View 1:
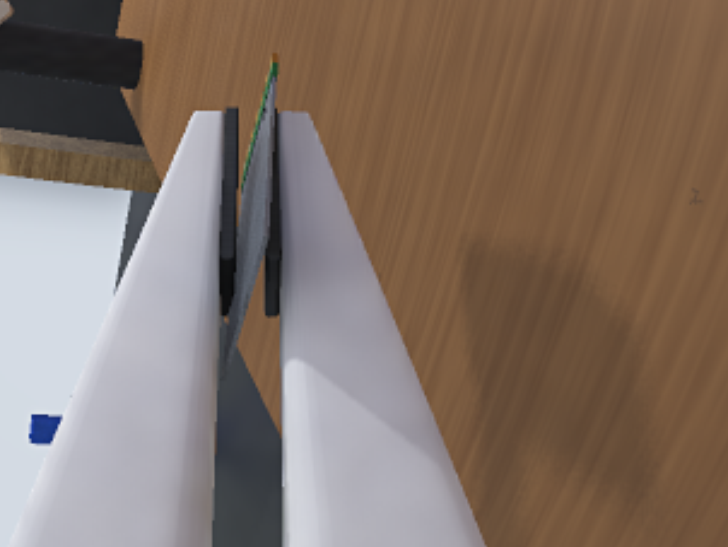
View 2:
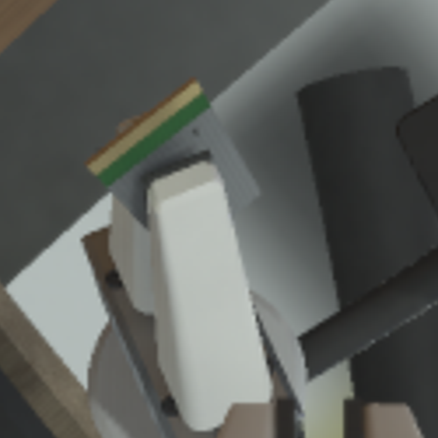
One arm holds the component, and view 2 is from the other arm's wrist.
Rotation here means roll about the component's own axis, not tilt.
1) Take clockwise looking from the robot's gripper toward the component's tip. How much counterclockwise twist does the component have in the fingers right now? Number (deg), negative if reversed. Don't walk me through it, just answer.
-13
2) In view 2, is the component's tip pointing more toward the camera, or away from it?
Toward
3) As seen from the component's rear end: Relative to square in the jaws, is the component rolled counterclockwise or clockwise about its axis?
Clockwise
